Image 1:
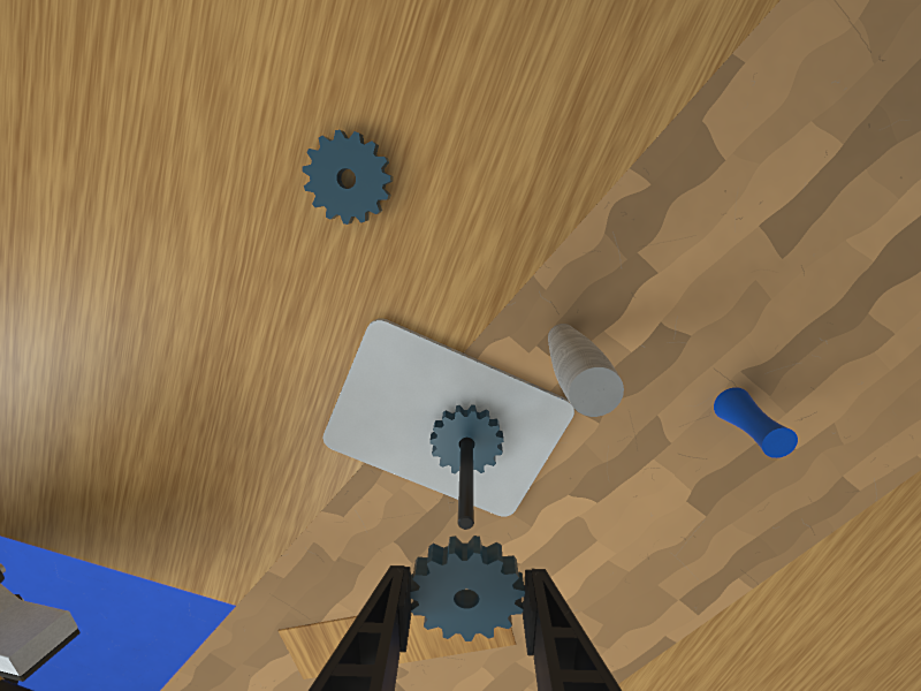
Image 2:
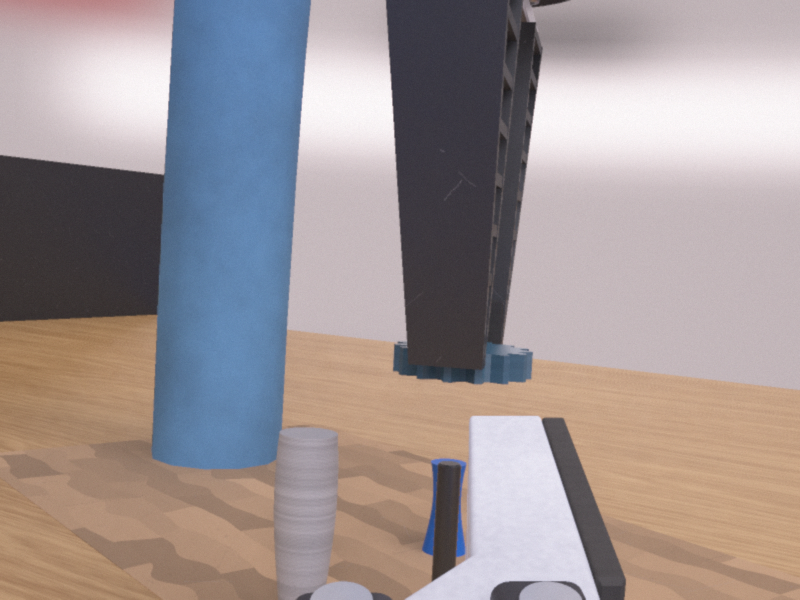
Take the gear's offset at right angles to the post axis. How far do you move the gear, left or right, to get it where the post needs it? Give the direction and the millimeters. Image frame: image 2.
2 mm left
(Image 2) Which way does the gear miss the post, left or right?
right
